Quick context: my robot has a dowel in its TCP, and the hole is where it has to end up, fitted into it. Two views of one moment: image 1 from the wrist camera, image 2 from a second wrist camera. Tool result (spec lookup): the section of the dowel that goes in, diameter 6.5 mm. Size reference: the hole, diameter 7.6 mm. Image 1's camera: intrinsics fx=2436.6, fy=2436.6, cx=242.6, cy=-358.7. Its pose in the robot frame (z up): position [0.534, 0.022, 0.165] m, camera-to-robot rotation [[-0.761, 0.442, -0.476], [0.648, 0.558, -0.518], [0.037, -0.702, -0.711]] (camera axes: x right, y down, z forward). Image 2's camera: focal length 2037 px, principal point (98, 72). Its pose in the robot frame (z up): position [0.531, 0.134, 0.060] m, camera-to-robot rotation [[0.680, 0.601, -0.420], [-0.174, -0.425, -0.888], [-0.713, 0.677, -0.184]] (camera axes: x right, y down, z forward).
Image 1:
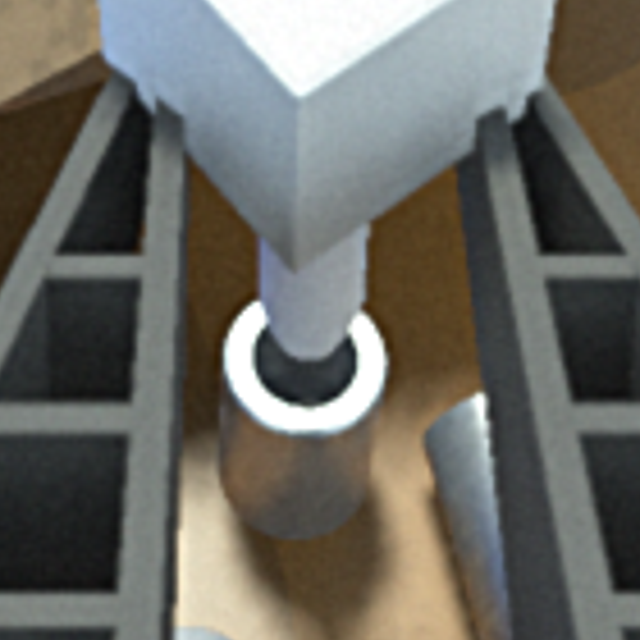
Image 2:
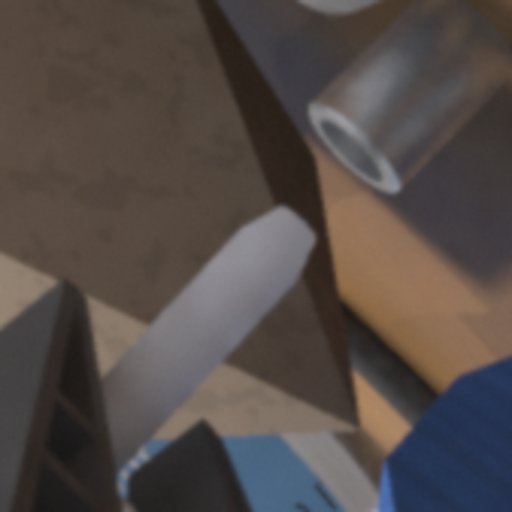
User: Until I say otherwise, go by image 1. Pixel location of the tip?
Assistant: (308, 329)

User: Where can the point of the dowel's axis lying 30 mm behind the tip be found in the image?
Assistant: (319, 61)

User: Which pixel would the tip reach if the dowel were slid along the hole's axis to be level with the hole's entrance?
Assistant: (301, 394)

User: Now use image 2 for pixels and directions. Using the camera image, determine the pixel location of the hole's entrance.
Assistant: (350, 150)

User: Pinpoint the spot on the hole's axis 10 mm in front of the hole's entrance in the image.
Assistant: (272, 228)

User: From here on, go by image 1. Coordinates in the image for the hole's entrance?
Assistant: (305, 358)

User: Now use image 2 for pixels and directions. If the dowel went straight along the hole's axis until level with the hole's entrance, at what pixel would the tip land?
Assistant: (365, 155)

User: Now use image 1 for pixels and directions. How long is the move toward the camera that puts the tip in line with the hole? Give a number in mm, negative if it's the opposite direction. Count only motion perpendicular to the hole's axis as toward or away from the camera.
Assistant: -2.6

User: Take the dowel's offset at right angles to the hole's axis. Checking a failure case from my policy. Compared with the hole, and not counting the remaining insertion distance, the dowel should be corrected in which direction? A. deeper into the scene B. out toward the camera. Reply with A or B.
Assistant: A

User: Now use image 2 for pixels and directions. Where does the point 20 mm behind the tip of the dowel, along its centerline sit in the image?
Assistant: (140, 392)

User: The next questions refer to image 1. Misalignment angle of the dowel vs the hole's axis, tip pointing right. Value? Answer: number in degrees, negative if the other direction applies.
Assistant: 2.0

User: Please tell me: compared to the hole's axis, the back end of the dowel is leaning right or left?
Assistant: left

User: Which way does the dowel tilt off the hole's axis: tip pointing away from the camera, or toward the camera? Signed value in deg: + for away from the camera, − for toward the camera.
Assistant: 1.2

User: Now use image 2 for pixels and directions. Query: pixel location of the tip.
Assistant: (297, 223)

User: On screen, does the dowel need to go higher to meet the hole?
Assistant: Yes

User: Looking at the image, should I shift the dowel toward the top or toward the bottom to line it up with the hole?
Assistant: Shift it toward the top of the image.
